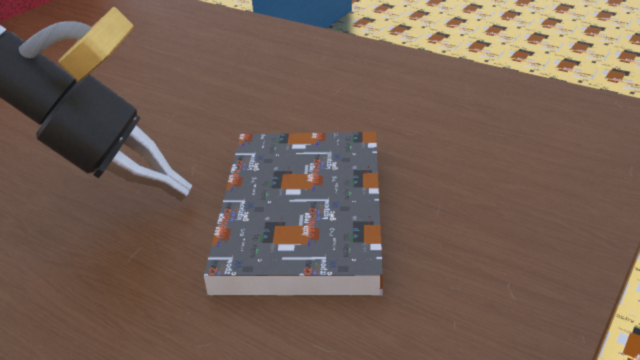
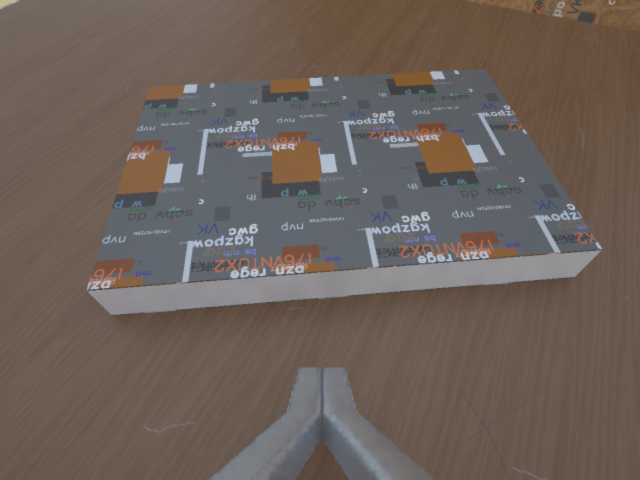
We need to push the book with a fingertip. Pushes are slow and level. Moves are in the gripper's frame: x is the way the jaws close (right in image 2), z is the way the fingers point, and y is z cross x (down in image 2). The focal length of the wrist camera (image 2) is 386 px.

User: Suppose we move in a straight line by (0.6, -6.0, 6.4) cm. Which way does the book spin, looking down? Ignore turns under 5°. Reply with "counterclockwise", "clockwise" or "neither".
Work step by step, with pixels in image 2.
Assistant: The push goes from (321, 382) to (333, 201).
In image 2, it goes mostly up.
The center of mass is at (333, 169).
The push's line passes through the center of mass.
Pushing up, through the center of mass, slides it with almost no turn.
Answer: neither

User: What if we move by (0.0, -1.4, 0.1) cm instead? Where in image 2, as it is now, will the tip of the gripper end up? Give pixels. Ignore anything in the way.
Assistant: (321, 344)

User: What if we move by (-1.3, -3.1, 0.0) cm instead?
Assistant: (283, 299)

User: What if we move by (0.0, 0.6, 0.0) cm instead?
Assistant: (321, 397)

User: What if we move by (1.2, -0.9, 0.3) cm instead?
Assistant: (354, 354)
